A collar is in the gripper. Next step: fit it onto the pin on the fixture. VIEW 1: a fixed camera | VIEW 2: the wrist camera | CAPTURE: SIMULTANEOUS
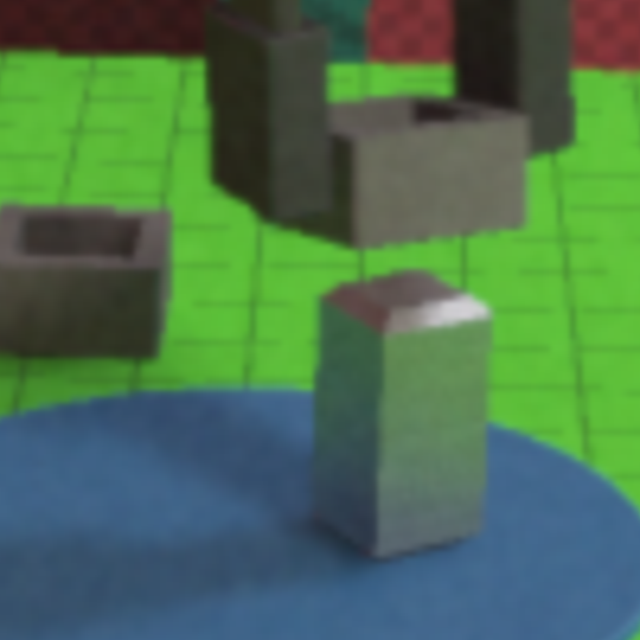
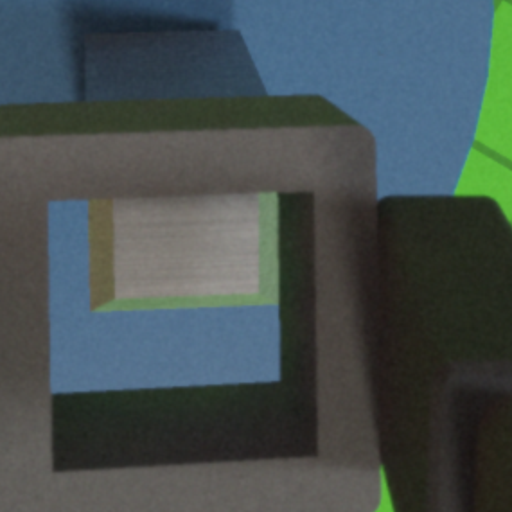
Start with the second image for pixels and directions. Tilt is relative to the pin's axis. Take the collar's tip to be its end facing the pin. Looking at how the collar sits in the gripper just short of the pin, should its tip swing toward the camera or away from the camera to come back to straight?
Its tip should swing 8° toward the camera.
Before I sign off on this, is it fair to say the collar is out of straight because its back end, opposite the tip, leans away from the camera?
No
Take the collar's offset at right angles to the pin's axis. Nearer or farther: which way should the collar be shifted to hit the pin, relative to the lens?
Farther
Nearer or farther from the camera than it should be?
nearer
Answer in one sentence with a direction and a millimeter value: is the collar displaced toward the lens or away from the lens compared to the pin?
It is displaced 0.8 mm toward the lens.
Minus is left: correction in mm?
2.2 mm
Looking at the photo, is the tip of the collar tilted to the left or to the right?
To the left.
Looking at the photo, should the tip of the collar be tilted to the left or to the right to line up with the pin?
To the right.
